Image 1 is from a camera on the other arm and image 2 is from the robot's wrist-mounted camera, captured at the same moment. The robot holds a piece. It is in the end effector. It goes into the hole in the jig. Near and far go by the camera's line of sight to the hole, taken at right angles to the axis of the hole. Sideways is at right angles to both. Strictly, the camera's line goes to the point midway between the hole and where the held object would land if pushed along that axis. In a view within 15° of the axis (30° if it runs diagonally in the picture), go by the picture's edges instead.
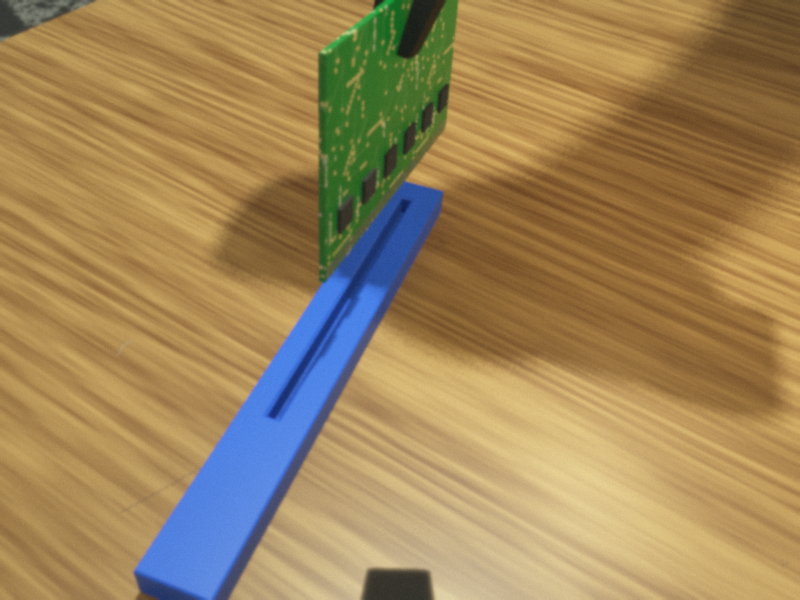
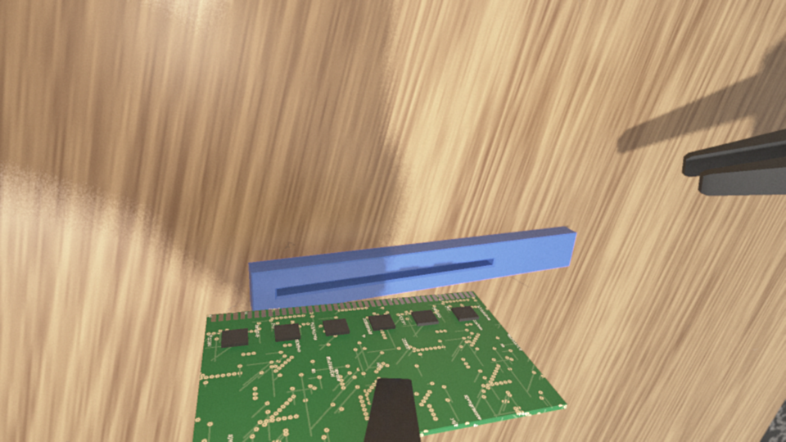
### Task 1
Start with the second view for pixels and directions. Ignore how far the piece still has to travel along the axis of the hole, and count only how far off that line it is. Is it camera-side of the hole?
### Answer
Yes.
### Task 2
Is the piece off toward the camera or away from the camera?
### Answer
toward the camera
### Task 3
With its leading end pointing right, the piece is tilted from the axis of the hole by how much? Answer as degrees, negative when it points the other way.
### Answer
6
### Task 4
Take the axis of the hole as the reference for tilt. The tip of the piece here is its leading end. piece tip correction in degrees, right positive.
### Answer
-6
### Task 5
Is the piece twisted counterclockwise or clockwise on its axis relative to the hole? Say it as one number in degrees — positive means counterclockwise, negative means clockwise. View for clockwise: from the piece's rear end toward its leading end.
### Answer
-1
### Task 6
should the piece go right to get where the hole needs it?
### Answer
yes
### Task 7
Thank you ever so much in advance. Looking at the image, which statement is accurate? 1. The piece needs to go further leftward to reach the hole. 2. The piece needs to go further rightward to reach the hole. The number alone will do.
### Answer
2
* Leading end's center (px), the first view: (391, 193)
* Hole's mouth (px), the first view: (349, 291)
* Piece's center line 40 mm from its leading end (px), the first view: (400, 47)
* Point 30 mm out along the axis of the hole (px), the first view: (351, 199)
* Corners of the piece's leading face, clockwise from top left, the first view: (438, 130), (443, 131), (329, 278), (322, 277)
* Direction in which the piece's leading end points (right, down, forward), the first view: [-0.06, 0.79, 0.61]
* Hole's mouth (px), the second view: (396, 276)
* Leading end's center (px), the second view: (352, 303)
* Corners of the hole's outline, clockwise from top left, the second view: (279, 289), (493, 259), (492, 265), (279, 297)
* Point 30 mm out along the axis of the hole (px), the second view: (433, 319)
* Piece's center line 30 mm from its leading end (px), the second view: (375, 366)
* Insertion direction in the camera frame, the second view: [-0.39, -0.35, 0.85]
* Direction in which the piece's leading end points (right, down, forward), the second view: [-0.30, -0.40, 0.87]
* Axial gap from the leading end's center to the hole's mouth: 17 mm
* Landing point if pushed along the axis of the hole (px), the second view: (337, 279)
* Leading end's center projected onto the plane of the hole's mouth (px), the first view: (388, 241)
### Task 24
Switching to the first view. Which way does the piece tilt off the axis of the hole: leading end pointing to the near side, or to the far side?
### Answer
Near side
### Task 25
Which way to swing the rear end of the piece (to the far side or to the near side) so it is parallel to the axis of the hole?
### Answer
Near side
